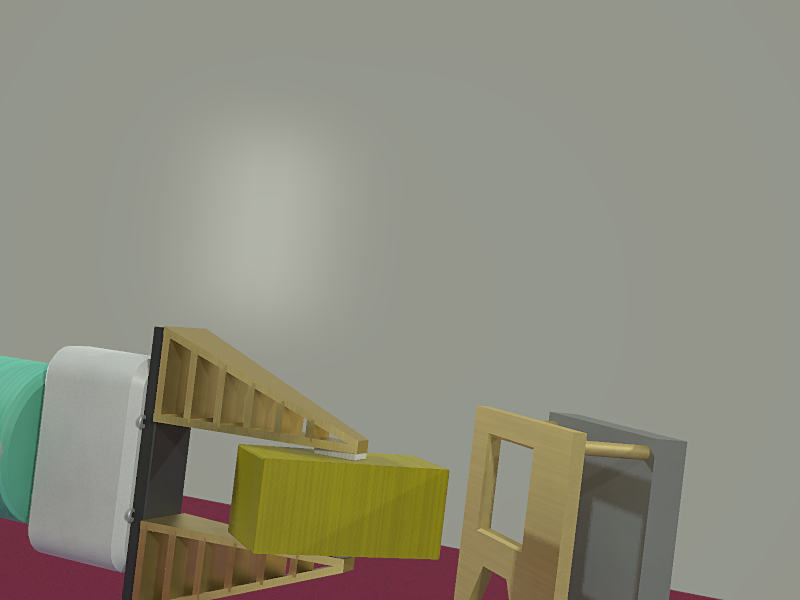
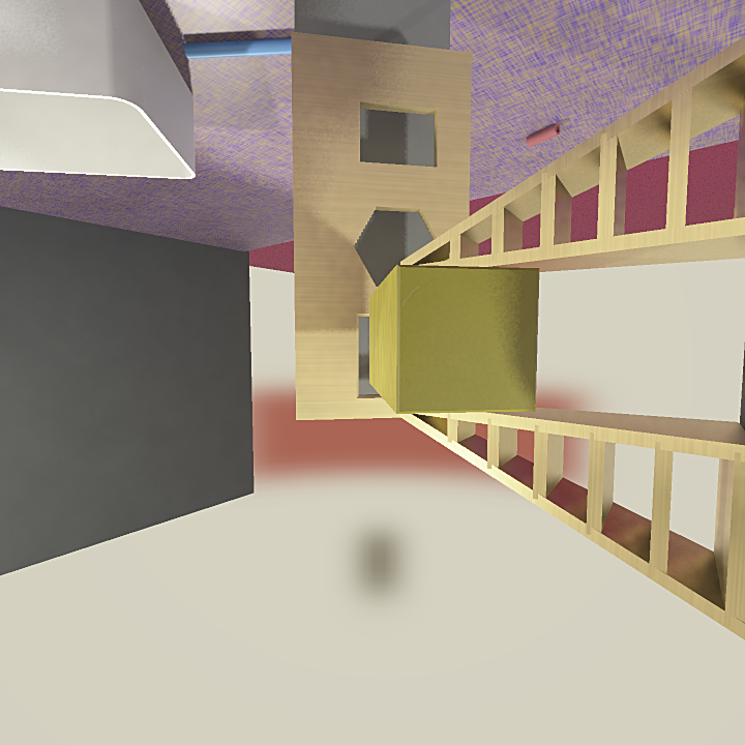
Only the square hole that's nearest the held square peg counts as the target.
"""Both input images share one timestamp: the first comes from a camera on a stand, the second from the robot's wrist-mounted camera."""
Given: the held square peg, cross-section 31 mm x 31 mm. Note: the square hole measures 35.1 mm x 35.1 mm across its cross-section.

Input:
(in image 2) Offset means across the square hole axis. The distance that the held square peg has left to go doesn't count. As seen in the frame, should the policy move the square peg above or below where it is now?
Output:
Below
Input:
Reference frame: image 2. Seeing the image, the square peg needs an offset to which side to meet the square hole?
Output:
The right
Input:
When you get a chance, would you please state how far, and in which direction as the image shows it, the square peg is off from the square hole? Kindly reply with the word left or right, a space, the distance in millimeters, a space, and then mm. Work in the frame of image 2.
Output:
left 1.0 mm
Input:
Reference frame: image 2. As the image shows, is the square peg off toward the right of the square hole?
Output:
No
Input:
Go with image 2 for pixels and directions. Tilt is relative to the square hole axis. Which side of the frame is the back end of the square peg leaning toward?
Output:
Left
